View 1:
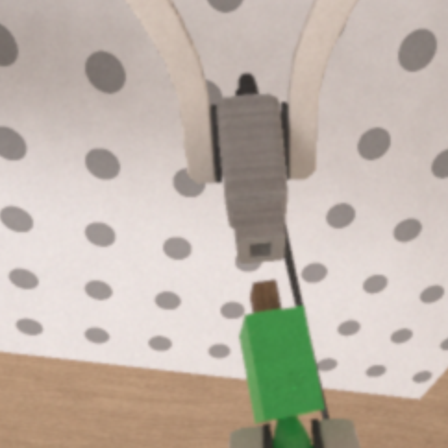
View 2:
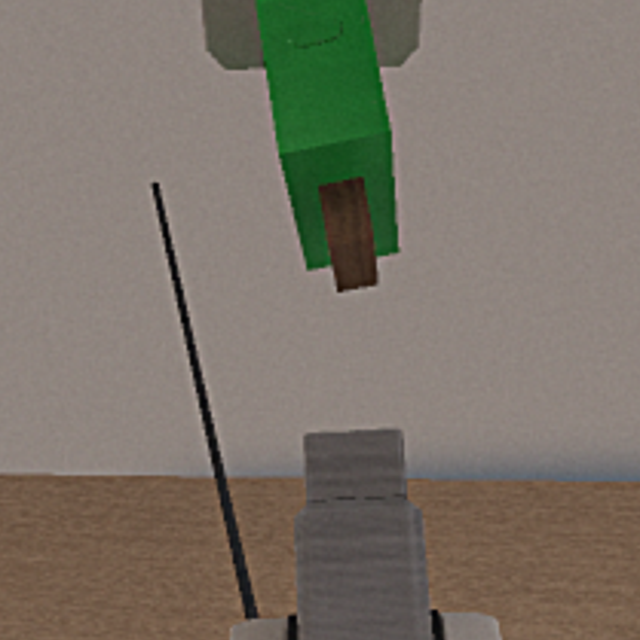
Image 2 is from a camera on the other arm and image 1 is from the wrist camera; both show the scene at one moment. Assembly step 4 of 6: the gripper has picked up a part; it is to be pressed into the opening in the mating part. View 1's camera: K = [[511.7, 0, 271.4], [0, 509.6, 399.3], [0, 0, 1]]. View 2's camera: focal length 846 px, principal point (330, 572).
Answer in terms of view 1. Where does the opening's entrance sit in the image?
(260, 251)
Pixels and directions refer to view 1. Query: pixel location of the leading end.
(262, 287)
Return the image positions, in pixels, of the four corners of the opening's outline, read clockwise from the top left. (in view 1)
(249, 245), (271, 243), (271, 257), (250, 259)
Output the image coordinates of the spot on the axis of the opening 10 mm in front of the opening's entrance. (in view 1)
(264, 292)
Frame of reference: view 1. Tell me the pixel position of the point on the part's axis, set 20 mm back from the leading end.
(280, 384)
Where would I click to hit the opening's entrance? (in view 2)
(352, 453)
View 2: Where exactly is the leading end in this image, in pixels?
(354, 266)
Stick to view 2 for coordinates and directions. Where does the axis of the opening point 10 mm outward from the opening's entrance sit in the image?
(347, 379)
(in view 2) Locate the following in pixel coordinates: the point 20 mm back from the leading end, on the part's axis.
(328, 111)
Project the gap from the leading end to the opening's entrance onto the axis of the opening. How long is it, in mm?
14.1 mm
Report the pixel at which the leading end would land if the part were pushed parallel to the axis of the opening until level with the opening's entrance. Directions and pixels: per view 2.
(362, 389)
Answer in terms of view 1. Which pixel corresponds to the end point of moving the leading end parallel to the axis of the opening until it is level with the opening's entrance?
(255, 219)
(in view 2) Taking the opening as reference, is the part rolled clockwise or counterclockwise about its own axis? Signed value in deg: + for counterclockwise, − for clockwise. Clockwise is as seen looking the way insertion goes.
-6
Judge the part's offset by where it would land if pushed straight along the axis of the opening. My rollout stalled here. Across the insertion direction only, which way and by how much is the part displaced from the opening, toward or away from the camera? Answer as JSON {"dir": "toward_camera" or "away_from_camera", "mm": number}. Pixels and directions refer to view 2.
{"dir": "toward_camera", "mm": 17.7}
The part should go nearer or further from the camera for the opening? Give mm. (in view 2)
Further, 17.7 mm.
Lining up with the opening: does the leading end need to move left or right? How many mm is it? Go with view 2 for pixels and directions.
1.6 mm left
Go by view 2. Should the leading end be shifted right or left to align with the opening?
Left
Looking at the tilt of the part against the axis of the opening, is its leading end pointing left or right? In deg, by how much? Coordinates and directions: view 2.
5° right
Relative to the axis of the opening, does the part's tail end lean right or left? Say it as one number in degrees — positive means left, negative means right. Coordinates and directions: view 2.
5
